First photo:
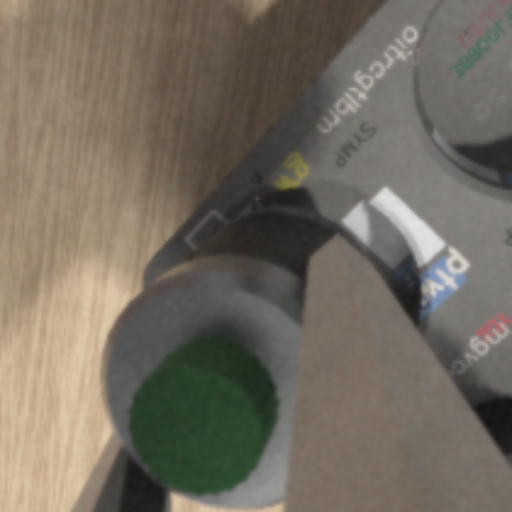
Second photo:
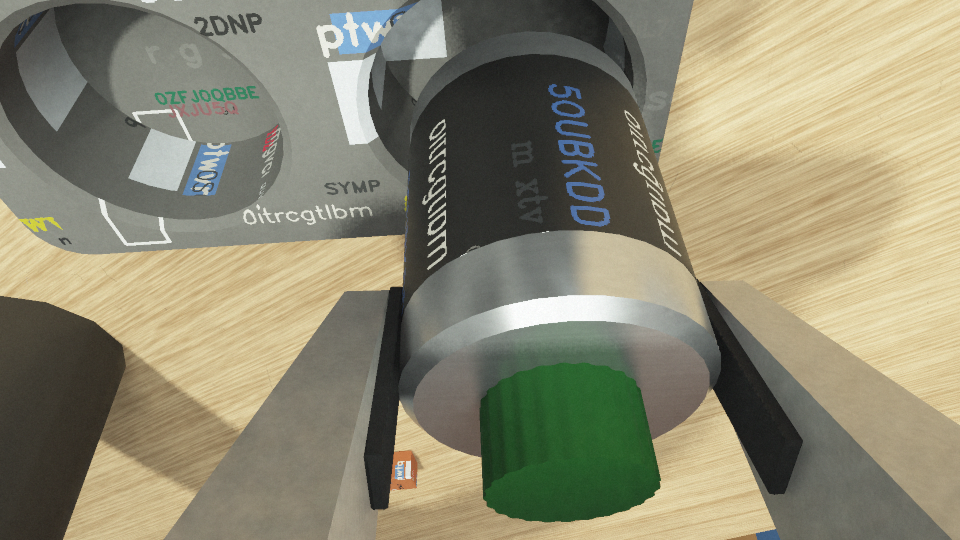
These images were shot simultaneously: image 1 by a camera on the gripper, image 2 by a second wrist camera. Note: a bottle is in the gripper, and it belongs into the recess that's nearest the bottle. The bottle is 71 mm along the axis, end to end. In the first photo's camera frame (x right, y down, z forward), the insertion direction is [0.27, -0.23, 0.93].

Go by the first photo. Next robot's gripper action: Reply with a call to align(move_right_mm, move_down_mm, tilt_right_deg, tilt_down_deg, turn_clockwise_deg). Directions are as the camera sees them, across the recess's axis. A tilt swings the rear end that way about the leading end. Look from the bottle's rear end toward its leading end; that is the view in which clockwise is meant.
align(5.6, -0.4, 0, 0, 0)
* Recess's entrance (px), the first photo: x=310, y=294
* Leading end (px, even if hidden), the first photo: x=285, y=295
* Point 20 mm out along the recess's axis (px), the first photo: x=294, y=322
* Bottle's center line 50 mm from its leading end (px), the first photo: x=229, y=378
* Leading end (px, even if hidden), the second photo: x=523, y=129
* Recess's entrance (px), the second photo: x=501, y=111
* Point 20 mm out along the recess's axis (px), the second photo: x=508, y=182
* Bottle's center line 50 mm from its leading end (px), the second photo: x=552, y=348
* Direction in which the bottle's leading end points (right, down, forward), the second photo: [-0.04, -0.77, 0.64]
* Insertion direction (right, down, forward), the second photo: [-0.04, -0.77, 0.64]
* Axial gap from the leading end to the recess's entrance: 1.1 mm
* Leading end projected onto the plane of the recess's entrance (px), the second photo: x=522, y=126
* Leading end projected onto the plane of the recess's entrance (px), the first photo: x=286, y=294
